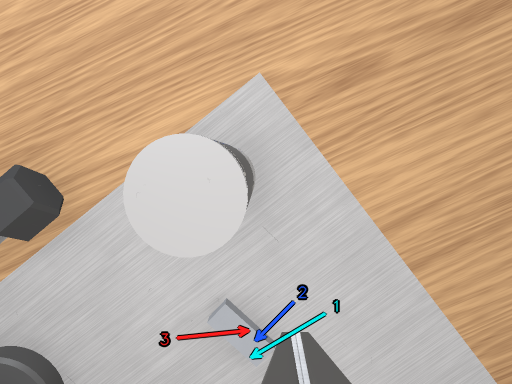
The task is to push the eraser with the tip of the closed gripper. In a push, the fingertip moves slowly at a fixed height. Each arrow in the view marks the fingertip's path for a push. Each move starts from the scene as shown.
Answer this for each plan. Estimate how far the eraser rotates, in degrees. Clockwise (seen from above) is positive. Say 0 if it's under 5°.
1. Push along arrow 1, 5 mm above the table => 38
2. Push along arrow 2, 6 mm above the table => 27
